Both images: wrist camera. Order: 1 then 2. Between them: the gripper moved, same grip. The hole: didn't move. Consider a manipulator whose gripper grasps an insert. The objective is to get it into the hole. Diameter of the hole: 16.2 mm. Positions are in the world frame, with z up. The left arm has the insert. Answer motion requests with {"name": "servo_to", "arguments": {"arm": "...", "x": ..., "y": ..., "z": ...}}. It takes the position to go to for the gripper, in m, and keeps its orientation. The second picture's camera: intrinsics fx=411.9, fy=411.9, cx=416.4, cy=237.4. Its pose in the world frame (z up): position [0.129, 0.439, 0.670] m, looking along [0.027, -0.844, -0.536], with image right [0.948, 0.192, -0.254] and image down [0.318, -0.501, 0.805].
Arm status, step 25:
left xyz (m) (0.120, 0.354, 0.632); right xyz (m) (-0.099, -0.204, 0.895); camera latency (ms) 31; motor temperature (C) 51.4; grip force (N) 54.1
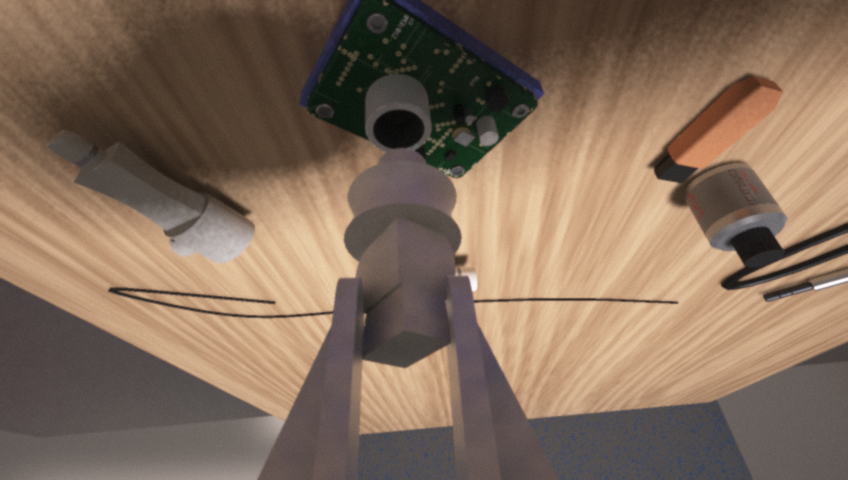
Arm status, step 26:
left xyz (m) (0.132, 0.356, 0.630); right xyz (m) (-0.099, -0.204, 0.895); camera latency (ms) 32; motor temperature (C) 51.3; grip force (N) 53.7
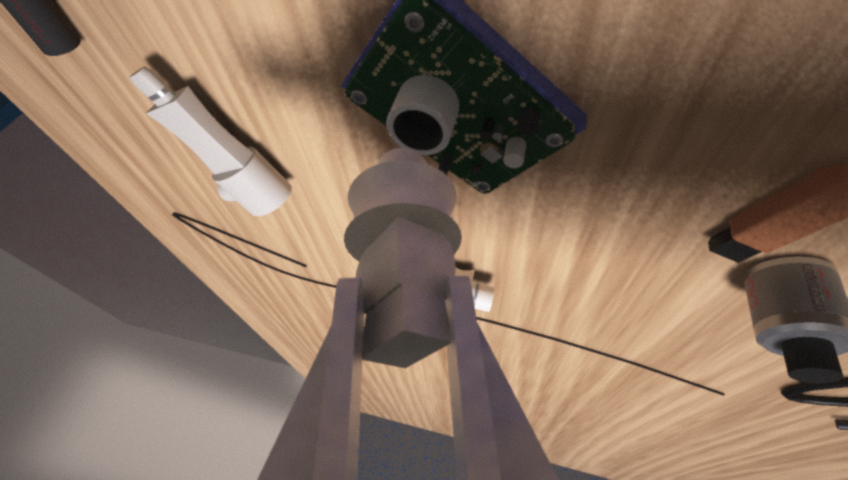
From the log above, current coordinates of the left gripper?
(0.132, 0.356, 0.630)

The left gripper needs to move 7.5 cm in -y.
{"name": "servo_to", "arguments": {"arm": "left", "x": 0.132, "y": 0.281, "z": 0.630}}

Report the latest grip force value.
53.7 N
